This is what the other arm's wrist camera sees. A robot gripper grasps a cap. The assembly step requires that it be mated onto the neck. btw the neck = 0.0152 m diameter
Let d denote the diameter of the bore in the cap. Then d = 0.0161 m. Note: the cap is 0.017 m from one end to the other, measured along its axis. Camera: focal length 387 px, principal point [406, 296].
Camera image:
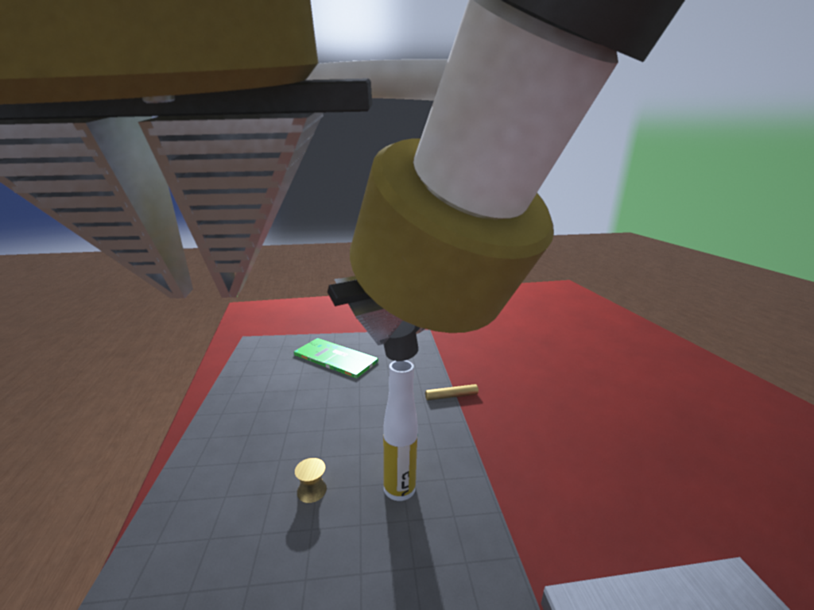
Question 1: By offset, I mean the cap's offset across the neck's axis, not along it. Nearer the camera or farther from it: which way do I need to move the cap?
Nearer the camera.

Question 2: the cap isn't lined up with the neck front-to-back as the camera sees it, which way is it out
back, away from the camera

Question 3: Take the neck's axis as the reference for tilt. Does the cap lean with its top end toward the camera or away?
toward

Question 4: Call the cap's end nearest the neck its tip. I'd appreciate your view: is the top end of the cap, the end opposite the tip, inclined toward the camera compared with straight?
Yes

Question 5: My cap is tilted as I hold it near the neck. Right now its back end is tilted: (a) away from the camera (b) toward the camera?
b

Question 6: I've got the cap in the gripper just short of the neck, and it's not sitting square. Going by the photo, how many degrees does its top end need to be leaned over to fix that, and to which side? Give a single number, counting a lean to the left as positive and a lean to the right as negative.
-9°

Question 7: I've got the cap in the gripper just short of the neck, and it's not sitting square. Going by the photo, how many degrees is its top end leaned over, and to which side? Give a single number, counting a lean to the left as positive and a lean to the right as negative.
9°
